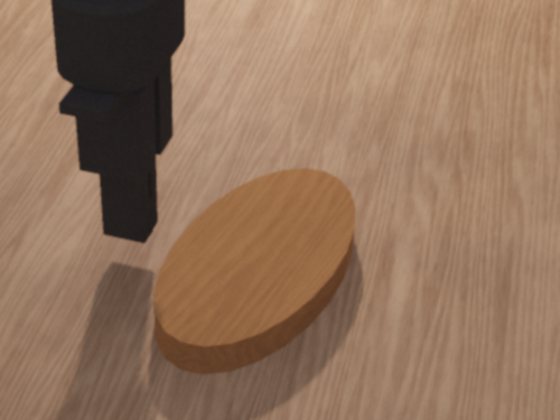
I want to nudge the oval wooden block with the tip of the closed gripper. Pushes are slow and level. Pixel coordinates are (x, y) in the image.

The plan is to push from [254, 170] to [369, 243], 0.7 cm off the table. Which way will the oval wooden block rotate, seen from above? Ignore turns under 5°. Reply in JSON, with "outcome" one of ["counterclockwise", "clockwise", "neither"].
{"outcome": "clockwise"}
